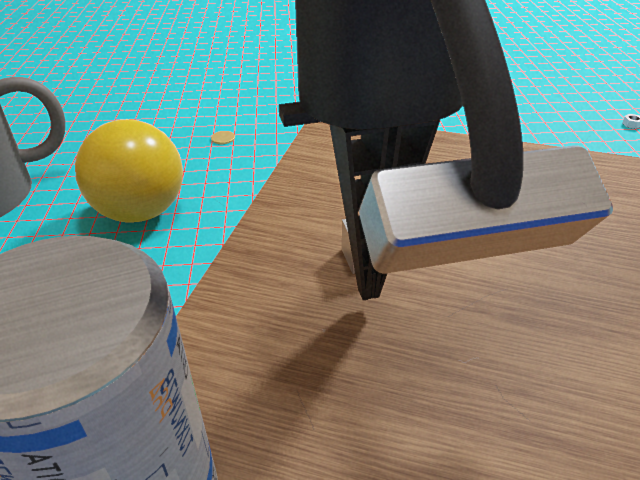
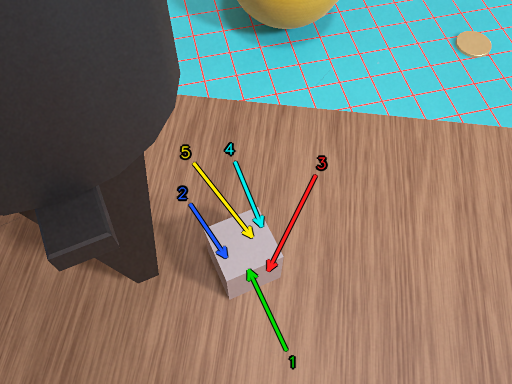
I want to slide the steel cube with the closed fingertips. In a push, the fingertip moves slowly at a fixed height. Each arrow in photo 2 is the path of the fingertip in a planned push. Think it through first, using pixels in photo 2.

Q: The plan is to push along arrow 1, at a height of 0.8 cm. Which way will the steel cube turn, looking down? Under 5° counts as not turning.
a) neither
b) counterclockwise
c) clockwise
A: Center of mass: [243, 253]
Path: [286, 349] to [249, 270]
The line of the push goes through the center of mass.
That leaves almost no lever to turn it.
Answer: a
